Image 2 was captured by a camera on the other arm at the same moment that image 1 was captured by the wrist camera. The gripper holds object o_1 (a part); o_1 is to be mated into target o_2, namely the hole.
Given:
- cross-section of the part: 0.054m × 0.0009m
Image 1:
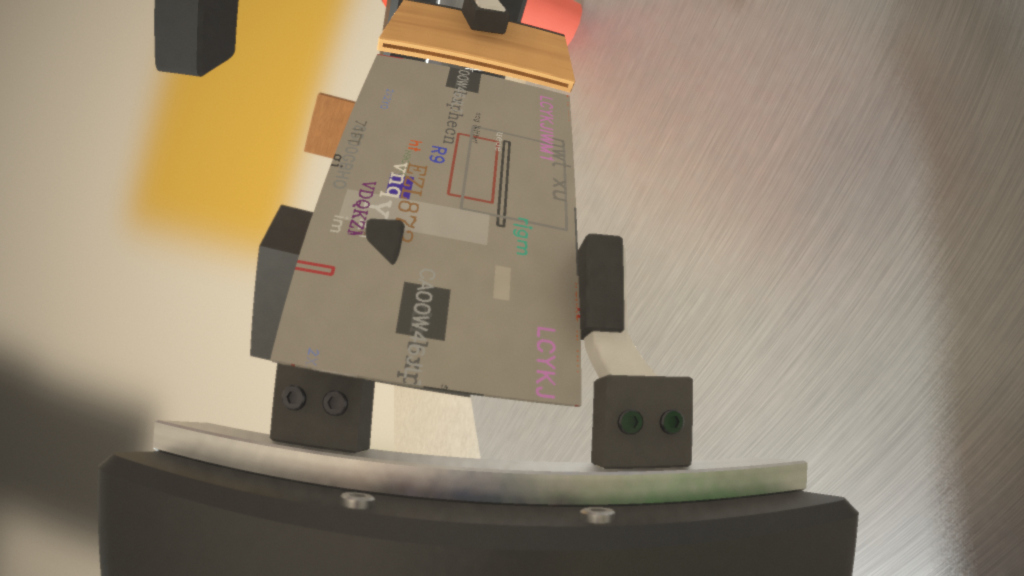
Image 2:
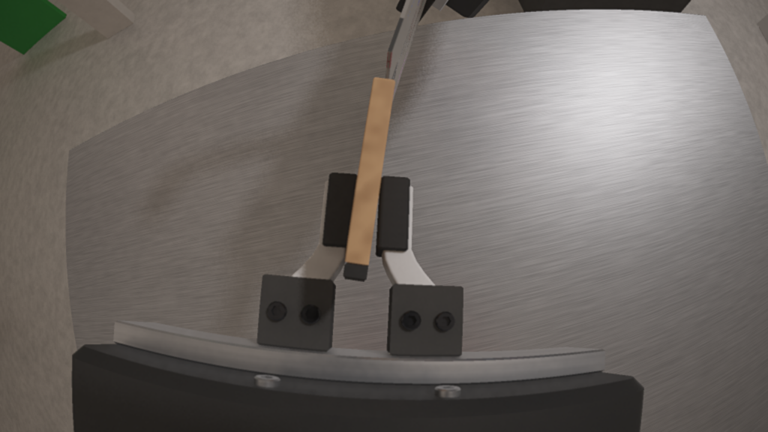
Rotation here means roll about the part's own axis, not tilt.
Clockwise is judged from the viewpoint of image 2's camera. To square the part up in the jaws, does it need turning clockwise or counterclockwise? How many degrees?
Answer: 11° clockwise

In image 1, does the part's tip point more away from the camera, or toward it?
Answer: away
